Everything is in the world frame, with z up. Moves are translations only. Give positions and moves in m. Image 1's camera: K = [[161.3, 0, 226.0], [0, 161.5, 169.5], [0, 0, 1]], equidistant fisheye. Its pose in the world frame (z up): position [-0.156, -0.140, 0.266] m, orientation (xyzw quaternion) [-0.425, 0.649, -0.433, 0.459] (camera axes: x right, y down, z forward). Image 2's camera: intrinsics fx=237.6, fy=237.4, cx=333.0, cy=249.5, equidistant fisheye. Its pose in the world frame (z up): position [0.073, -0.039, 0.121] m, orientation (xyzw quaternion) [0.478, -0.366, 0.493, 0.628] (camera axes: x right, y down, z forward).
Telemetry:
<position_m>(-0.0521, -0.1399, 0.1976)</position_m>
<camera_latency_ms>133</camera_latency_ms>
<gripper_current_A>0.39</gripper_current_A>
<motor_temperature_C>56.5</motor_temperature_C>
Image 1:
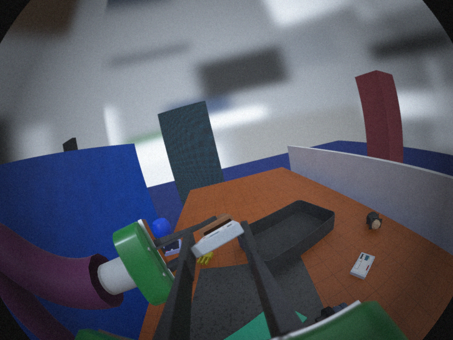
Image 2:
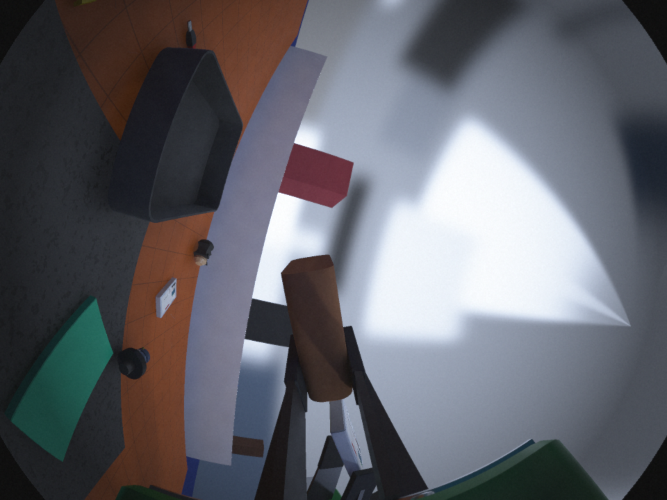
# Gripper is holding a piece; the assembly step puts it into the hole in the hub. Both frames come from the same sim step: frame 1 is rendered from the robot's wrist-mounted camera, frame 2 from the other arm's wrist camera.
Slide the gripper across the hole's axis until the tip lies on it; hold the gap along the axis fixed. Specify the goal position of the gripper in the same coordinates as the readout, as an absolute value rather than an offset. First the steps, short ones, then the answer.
Now at (-0.0521, -0.1399, 0.1976)
Move by (0.0000, -0.0003, 0.0000)
x: -0.0521 + 0.0000 = -0.0521
y: -0.1399 - 0.0003 = -0.1402
z: 0.1976 + 0.0000 = 0.1976
Answer: (-0.0521, -0.1402, 0.1976)
